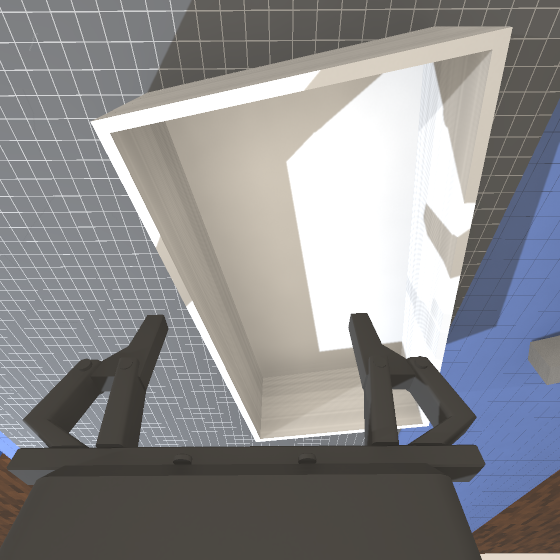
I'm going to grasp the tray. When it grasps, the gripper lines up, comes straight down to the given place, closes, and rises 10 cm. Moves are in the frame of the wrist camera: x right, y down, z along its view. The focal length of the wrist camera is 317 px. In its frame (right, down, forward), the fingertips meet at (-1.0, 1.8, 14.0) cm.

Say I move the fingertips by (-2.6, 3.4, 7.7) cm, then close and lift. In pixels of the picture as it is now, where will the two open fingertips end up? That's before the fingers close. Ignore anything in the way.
(168, 356) and (286, 355)

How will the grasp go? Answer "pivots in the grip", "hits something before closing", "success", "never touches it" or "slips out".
success

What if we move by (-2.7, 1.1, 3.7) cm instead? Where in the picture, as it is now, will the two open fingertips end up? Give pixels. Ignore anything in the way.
(142, 333) and (287, 332)

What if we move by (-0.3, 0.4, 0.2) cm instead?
(161, 329) and (341, 328)

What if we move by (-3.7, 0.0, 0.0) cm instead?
(82, 322) and (265, 320)

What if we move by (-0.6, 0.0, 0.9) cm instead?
(160, 319) and (332, 318)
